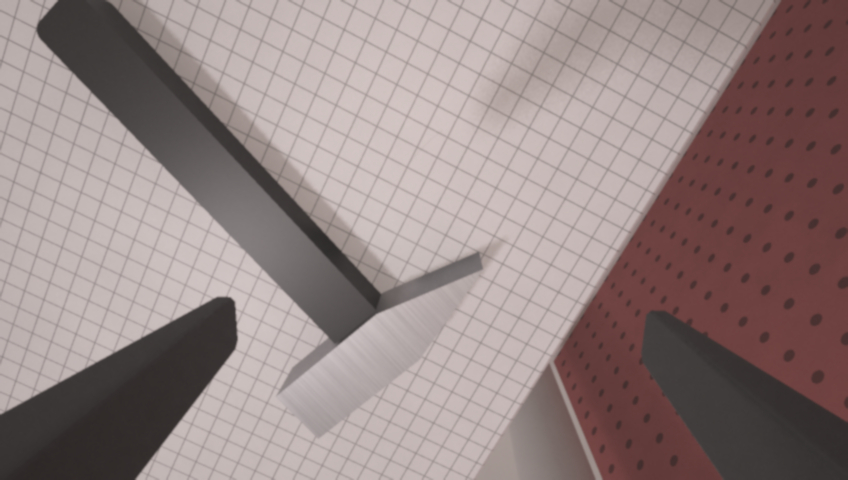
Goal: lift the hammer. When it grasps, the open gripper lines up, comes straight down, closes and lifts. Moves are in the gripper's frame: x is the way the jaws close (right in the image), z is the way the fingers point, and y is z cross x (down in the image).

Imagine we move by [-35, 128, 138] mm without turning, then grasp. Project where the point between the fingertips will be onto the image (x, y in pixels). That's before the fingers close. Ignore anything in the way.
[370, 439]

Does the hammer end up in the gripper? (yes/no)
no

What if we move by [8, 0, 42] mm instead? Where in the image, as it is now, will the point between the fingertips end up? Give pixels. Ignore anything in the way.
[463, 275]

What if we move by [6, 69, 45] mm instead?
[450, 455]

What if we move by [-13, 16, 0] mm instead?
[385, 383]
